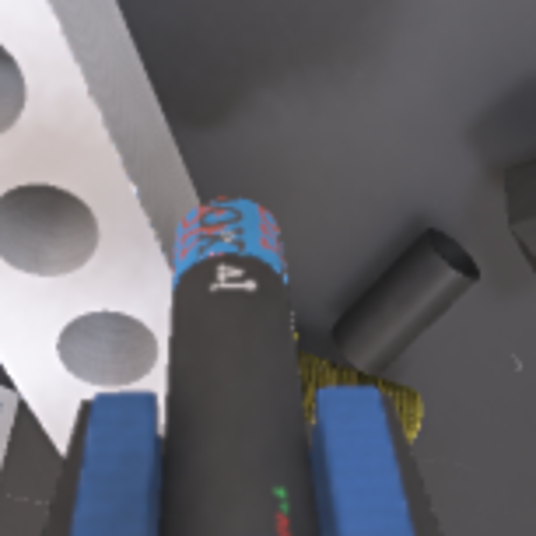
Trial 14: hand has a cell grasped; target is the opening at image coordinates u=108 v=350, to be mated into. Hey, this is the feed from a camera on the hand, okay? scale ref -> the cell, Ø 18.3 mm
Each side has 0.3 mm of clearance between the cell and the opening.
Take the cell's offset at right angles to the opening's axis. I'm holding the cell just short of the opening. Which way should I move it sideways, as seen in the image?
Left.
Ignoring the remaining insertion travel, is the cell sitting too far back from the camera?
No.
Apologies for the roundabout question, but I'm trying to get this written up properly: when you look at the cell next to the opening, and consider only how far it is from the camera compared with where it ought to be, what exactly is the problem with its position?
It's too close to the camera
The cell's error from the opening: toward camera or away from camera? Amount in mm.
Toward camera, 26.2 mm.
